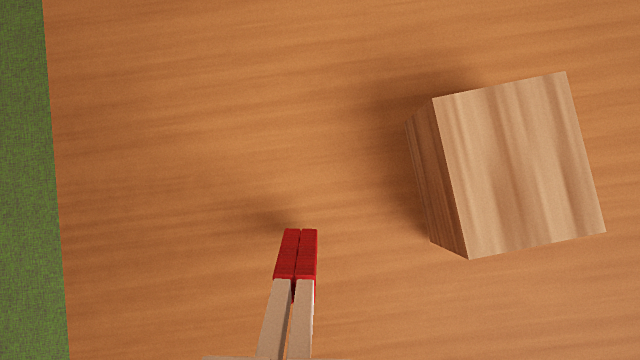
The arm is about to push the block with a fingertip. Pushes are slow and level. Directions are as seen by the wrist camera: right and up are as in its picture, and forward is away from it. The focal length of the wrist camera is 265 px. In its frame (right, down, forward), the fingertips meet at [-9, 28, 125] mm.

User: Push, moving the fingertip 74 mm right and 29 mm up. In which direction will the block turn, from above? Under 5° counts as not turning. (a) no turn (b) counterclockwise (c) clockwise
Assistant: a
